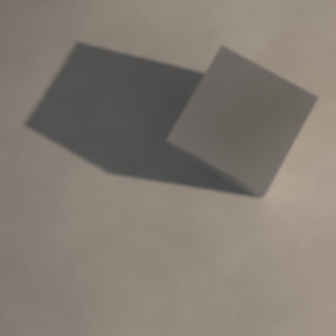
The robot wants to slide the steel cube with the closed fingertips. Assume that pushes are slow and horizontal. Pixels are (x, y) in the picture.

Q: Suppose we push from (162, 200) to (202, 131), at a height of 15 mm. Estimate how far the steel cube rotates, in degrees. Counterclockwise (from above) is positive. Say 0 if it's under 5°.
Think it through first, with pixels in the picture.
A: In the picture, it goes mostly up.
The center of mass is at (242, 128).
The push's line passes left of the center of mass.
Pushing up, left of the center of mass, turns it clockwise.
Answer: -35
